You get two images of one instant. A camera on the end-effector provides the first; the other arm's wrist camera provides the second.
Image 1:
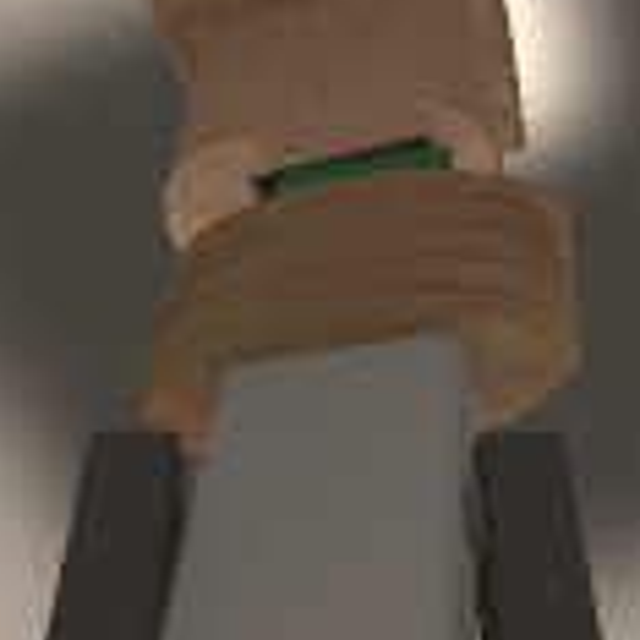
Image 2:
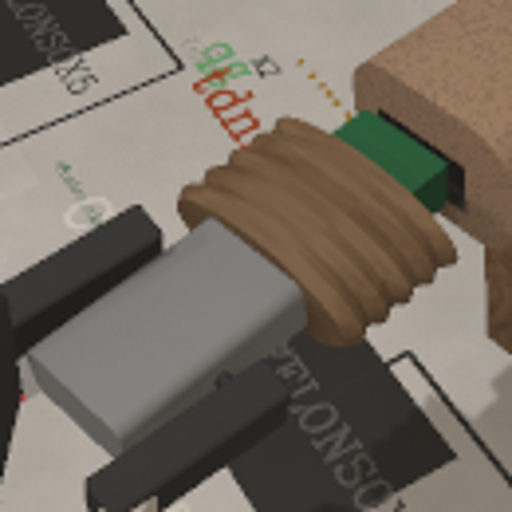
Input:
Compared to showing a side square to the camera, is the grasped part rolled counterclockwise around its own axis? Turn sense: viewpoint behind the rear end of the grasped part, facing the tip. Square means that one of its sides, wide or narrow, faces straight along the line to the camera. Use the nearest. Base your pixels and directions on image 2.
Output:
Yes

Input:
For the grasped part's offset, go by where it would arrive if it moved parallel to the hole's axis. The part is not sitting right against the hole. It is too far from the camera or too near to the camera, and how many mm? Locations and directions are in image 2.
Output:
Too far from the camera, by 2.1 mm.

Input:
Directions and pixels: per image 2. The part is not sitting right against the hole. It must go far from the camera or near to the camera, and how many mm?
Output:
Near to the camera, by 2.1 mm.

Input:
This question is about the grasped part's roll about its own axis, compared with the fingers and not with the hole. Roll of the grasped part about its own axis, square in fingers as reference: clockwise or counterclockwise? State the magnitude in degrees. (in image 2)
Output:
Counterclockwise, 15 degrees
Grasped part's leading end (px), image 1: (375, 193)
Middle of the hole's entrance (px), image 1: (352, 197)
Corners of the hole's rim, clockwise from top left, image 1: (255, 180), (424, 140), (447, 215), (283, 251)
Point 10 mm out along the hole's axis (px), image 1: (349, 241)
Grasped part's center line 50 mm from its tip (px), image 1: (341, 466)
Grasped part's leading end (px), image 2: (408, 154)
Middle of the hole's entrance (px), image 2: (421, 160)
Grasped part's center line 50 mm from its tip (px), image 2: (210, 307)
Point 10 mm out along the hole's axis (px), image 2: (383, 187)
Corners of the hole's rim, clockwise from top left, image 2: (380, 111), (461, 168), (463, 210), (384, 152)
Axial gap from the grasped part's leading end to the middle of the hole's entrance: 0.0006 m
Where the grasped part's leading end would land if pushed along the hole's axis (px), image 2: (410, 153)
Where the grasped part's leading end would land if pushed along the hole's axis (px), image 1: (375, 191)

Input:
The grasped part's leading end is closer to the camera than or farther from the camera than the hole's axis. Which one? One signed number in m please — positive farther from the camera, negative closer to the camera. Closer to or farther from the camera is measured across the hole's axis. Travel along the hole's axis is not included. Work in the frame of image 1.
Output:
-0.0012
